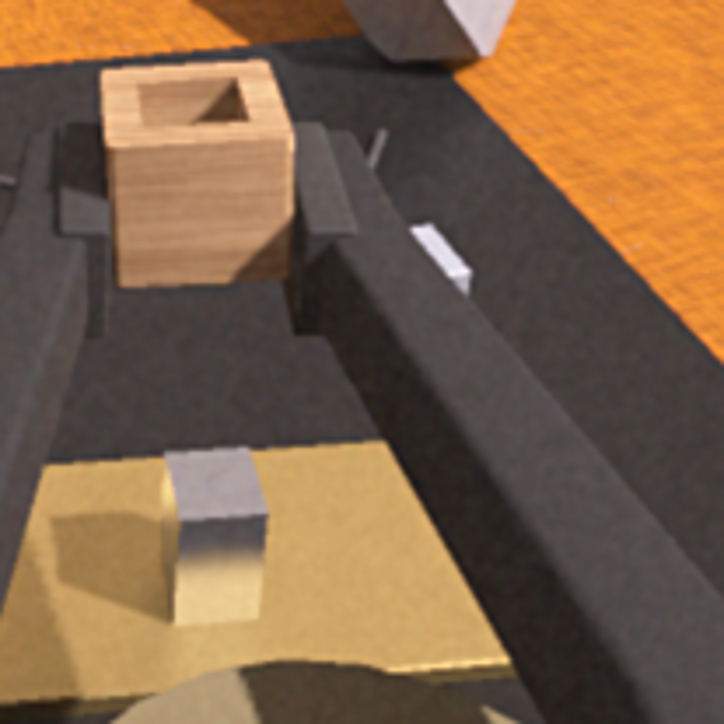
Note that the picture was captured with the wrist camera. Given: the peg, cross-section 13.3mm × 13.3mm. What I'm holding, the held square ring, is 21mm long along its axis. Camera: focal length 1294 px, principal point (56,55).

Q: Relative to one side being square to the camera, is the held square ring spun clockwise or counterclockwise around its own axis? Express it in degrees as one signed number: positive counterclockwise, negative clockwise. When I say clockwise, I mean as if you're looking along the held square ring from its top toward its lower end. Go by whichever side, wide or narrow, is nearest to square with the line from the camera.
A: 5
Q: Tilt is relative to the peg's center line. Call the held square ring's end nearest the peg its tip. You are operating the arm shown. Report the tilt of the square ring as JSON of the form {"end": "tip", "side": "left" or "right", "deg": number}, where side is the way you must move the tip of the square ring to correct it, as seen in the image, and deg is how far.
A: {"end": "tip", "side": "left", "deg": 4}
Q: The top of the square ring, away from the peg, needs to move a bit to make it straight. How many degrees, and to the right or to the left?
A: 4° to the right
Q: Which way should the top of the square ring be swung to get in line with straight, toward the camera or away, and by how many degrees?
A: Toward the camera, 4°
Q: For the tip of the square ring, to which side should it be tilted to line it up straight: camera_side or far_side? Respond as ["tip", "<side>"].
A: ["tip", "far_side"]
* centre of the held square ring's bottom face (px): (194,237)
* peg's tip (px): (215,482)
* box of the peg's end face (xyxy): [164, 447, 268, 520]
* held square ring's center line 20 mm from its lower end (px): (191,106)
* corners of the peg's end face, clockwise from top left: (164,453), (248,447), (268,513), (179,520)
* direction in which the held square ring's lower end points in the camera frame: [0.06, 0.92, 0.40]
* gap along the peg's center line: 44 mm
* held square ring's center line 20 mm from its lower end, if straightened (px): (201,112)
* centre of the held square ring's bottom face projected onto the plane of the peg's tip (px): (181,470)
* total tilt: 5°
